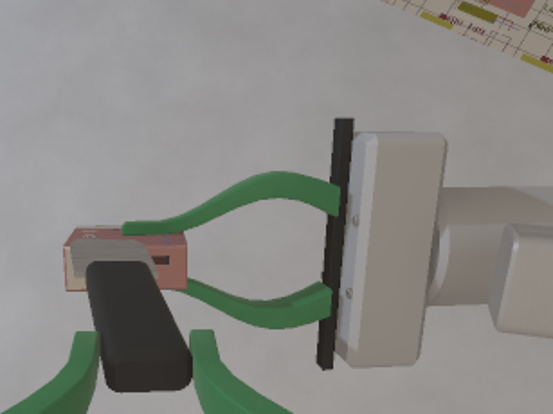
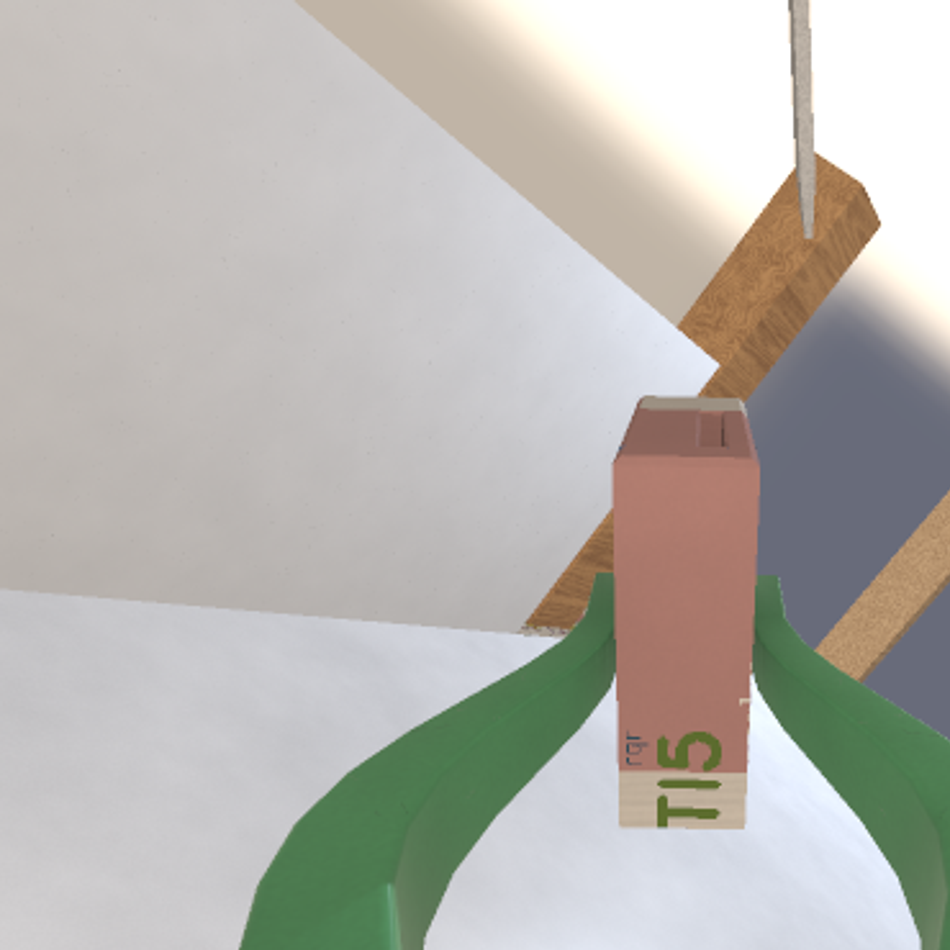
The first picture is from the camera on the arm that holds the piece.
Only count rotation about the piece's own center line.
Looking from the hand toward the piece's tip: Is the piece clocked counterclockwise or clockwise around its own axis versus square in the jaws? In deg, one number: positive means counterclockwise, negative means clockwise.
-4.2
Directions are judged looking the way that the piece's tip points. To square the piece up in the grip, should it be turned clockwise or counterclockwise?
counterclockwise
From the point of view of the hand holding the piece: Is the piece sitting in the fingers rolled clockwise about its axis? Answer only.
yes
